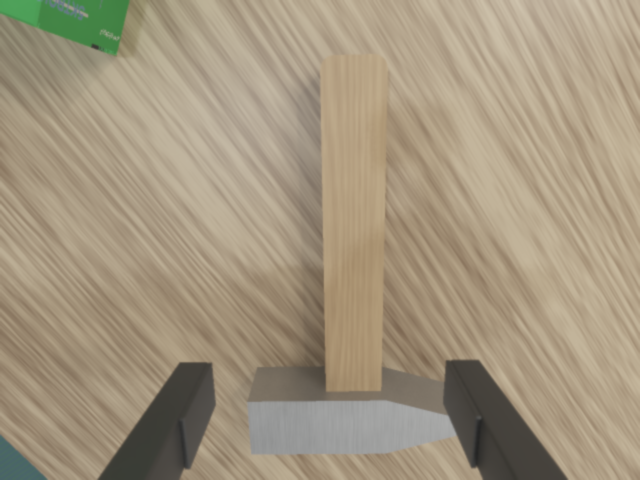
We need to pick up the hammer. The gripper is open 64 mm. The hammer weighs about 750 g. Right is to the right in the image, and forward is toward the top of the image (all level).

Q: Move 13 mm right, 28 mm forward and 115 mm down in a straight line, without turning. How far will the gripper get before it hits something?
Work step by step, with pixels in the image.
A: Path of the gripper's tip: [328, 382] to [351, 209]
Height above the table: 103 mm to -12 mm
After 107 mm, a finger hits the table at [414, 205].
Answer: About 107 mm
